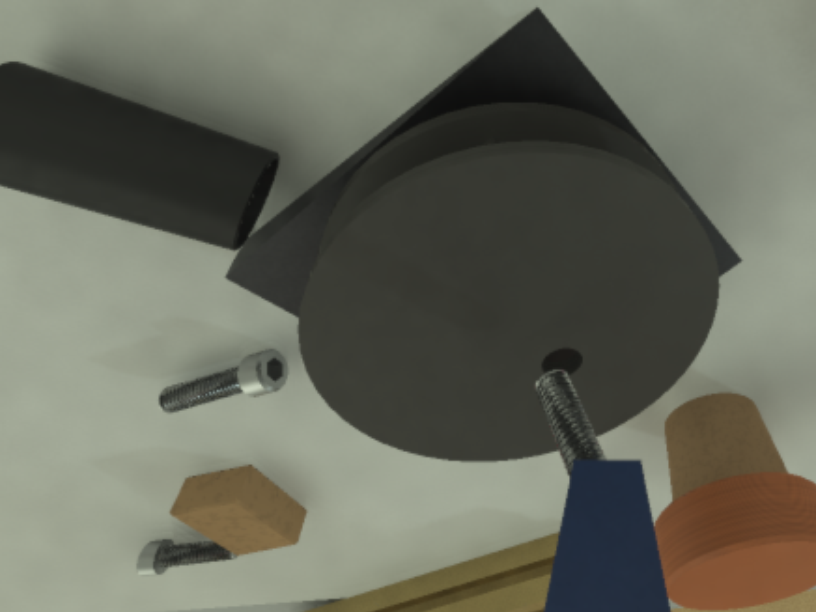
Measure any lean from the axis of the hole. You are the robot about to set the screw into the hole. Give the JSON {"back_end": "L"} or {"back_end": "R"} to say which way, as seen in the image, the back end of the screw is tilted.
{"back_end": "R"}
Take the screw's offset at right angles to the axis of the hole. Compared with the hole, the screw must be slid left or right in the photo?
Right
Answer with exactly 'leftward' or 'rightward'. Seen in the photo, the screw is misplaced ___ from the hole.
leftward
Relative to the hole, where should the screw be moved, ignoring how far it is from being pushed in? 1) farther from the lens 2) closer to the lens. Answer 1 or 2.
1
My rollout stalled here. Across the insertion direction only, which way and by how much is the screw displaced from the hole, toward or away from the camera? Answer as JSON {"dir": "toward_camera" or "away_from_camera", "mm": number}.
{"dir": "toward_camera", "mm": 4}
